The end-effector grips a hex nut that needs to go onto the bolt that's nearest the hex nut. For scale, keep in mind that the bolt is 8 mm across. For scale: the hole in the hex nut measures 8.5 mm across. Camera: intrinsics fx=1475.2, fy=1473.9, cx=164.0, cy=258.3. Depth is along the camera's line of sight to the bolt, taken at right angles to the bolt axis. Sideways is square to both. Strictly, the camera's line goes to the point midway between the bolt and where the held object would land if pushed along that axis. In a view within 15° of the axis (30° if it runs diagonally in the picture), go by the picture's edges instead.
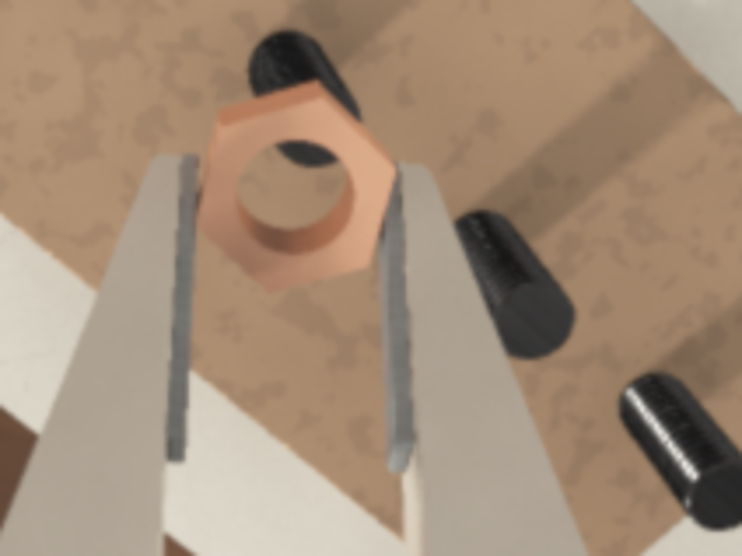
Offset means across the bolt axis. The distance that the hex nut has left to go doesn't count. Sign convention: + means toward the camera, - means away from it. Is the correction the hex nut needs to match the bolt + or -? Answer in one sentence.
The correction is -.
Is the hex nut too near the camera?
Yes
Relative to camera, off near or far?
Near
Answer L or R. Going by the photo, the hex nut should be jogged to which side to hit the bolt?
R
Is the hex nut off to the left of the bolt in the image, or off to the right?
It's off to the left.
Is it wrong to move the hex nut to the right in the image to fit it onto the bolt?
No
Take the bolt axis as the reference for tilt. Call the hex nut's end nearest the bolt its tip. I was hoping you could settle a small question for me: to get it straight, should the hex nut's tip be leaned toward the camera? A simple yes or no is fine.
Yes
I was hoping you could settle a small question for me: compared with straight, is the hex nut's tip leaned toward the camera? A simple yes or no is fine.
No
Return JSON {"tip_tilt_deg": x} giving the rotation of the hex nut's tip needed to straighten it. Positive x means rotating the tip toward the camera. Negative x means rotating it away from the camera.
{"tip_tilt_deg": 6}
